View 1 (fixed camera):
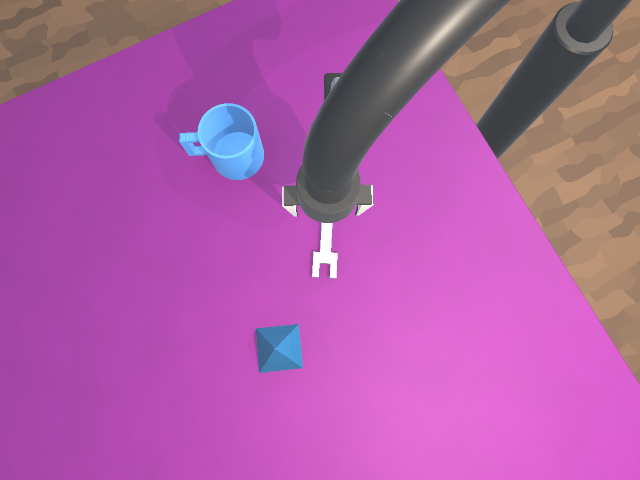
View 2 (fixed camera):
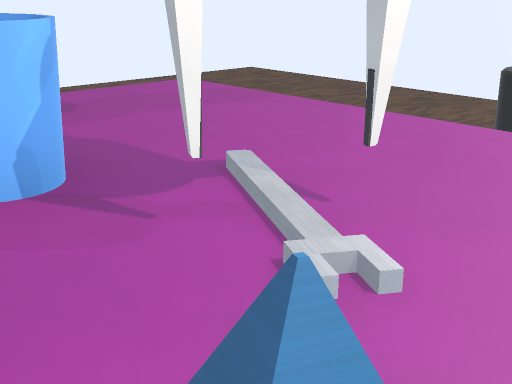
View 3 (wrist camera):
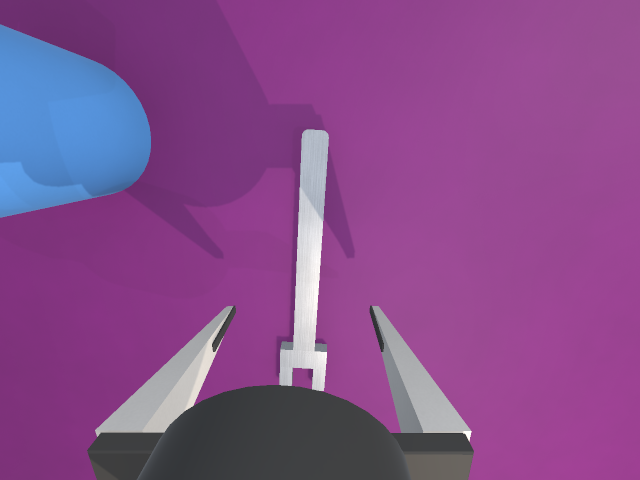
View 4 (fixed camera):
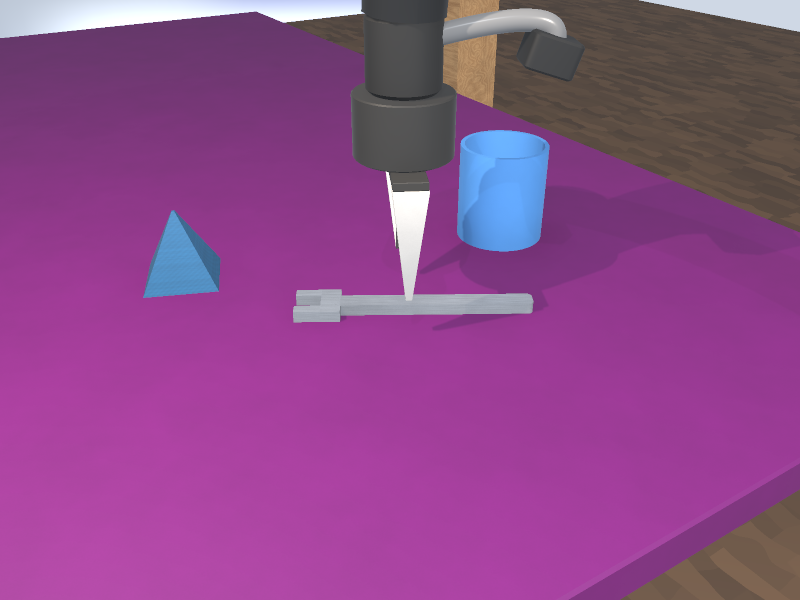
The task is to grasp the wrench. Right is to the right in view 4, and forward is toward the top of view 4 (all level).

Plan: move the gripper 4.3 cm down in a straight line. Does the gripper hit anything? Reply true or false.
true
